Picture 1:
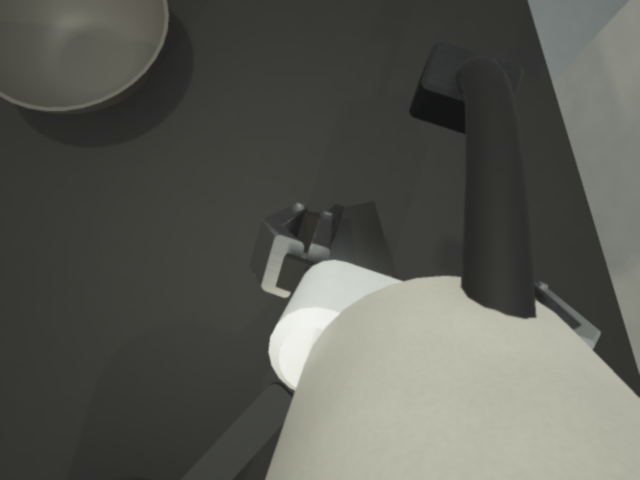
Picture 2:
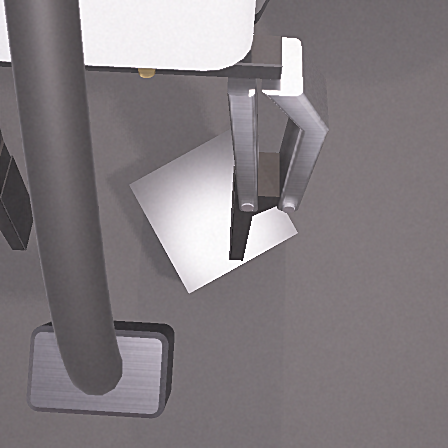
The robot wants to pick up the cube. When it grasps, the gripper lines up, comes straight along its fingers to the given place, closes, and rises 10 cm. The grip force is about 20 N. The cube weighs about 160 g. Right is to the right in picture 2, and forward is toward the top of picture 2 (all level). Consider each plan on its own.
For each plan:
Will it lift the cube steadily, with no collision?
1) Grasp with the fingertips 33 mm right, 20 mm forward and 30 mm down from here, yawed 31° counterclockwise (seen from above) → Yes.
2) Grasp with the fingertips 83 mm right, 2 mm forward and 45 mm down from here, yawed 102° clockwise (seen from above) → No.
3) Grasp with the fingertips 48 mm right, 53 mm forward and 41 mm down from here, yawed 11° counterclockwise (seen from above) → No.
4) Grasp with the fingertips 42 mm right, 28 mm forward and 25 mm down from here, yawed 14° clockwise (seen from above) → No.
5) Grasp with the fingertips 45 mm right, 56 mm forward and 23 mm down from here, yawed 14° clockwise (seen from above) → No.
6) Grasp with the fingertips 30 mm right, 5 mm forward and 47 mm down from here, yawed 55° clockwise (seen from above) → Yes.
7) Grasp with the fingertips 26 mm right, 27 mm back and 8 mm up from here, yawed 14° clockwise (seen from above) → No.
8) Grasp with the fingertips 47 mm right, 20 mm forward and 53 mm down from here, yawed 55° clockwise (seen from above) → Yes.
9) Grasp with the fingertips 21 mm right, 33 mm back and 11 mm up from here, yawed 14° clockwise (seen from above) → No.
